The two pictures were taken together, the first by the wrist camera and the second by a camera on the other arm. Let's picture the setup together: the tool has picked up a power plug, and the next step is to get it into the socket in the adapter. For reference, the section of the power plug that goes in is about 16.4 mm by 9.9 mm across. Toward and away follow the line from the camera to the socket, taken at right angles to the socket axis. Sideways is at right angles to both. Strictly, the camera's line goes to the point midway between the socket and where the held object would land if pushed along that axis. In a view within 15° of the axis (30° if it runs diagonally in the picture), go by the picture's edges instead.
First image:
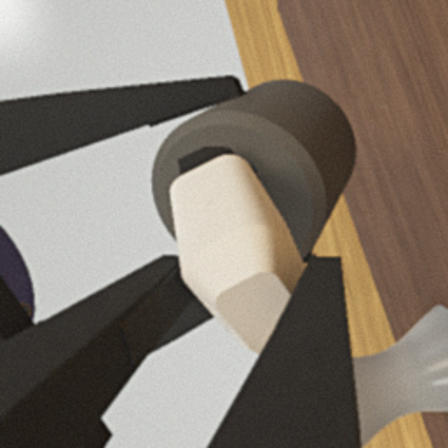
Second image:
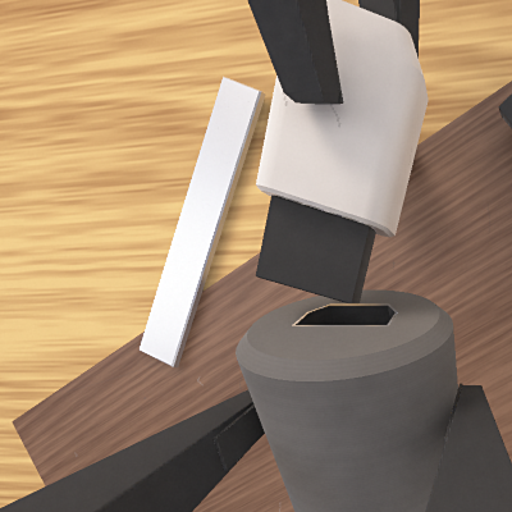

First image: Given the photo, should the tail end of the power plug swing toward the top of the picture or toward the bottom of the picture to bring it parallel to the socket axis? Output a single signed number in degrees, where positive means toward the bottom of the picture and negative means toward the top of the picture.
-9.6

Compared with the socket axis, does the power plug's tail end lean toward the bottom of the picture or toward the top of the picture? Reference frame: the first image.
down

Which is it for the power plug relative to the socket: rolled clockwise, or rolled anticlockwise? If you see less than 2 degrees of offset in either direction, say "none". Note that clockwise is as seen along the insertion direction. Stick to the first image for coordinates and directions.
anticlockwise

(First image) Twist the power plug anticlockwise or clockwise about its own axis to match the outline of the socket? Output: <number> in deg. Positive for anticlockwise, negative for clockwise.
-3.1

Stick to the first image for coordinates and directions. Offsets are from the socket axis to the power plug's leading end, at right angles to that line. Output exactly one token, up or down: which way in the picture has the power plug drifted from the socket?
up

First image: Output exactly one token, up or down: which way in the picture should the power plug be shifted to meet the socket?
down

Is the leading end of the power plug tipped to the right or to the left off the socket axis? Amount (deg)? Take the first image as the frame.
left, 25.2 degrees

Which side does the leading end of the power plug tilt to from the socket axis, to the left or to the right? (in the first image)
left

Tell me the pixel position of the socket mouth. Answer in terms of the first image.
(243, 198)

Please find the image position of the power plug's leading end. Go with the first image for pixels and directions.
(222, 180)

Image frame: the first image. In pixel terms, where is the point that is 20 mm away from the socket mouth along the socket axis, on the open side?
(208, 233)

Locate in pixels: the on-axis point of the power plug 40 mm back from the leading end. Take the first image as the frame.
(256, 291)

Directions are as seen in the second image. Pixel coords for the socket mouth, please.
(350, 314)

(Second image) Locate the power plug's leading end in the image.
(313, 291)

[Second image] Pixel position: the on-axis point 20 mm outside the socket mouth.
(327, 203)

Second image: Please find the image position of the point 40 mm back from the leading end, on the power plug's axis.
(363, 65)

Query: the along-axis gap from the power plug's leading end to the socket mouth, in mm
4.7 mm

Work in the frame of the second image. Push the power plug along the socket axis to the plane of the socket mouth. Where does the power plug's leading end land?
(319, 315)

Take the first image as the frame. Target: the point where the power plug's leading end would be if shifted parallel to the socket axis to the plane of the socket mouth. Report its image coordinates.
(230, 173)
